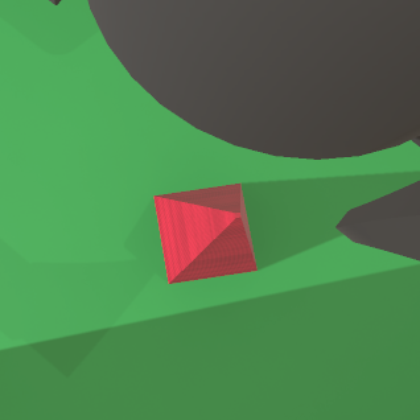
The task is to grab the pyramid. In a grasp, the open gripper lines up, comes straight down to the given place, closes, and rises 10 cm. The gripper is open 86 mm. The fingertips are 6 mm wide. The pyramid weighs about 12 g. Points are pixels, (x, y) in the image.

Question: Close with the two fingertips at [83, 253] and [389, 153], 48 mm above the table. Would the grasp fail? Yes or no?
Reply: Yes
